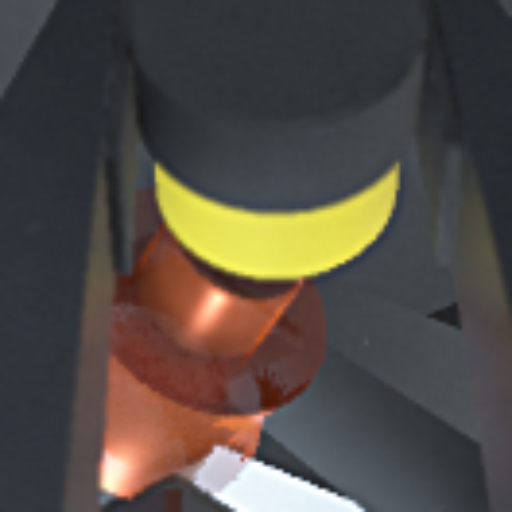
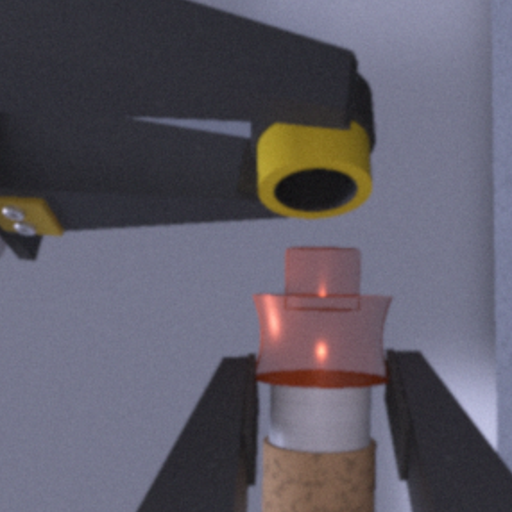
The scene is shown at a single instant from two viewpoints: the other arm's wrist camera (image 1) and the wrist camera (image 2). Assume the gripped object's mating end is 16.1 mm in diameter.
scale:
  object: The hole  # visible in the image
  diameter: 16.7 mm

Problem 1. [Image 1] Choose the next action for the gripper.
Tilt the gripped object's tail end 24 deg right and 4 deg to the far side, pivoting on its tip. Move the gripped object 0.0038 m right and 0.0011 m to the near side. Then slide it straight in.
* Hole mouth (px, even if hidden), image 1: (276, 177)
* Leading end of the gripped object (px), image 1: (240, 239)
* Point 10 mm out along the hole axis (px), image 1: (275, 237)
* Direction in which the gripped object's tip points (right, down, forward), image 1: [0.40, -0.73, -0.56]
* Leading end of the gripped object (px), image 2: (323, 248)
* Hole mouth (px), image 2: (315, 191)
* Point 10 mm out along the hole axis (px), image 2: (317, 232)
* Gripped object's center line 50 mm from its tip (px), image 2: (319, 478)
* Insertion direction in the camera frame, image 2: [-0.03, -0.93, 0.36]
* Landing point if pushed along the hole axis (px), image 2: (320, 200)
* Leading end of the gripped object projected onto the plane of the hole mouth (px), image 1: (238, 168)
